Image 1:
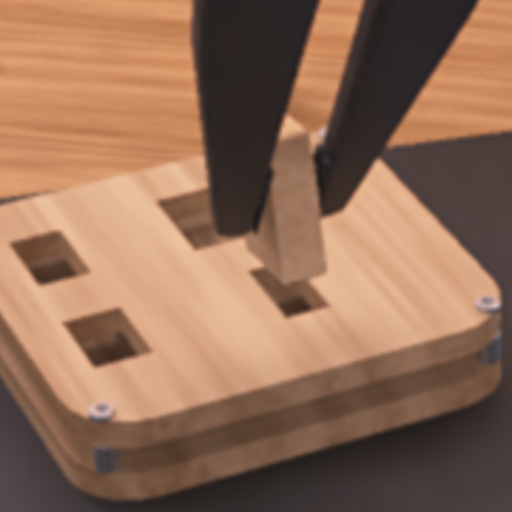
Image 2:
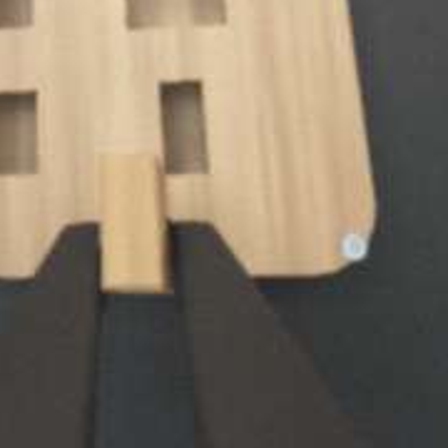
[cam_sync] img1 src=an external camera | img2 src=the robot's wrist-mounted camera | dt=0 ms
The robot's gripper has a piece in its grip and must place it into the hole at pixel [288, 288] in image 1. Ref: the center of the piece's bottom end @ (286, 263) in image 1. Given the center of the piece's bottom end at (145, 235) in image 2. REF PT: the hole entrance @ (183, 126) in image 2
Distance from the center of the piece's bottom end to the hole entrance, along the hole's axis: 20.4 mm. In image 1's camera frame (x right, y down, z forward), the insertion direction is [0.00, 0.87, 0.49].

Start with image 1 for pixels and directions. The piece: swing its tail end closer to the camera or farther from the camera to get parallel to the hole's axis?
Closer

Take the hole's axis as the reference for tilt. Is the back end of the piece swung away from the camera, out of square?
Yes

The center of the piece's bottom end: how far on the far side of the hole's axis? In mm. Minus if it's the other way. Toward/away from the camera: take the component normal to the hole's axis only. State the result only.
-23.3

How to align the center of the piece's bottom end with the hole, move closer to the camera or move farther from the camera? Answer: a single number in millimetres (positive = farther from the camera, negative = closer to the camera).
23.3

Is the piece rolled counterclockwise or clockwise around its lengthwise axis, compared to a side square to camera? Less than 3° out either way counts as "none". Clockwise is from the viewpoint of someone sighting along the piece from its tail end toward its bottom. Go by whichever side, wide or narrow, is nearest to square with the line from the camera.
Counterclockwise

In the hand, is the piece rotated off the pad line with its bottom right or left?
Right

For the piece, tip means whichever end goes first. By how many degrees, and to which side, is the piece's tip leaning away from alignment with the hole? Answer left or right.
4 degrees, right

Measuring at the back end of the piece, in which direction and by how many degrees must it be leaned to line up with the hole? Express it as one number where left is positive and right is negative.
-4°
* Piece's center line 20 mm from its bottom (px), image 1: (274, 171)
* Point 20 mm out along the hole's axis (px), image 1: (284, 205)
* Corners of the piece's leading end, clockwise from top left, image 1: (250, 252), (287, 242), (323, 274), (286, 285)
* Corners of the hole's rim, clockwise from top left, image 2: (158, 81), (202, 79), (209, 174), (164, 175)
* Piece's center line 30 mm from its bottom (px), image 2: (130, 219)
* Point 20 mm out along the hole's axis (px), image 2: (183, 119)
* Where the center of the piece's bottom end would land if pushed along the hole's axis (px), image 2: (150, 229)
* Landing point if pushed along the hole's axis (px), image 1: (291, 350)

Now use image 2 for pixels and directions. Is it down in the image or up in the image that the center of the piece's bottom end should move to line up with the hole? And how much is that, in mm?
Up, 21.9 mm

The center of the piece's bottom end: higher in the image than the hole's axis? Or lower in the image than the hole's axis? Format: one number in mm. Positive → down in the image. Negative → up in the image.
21.9
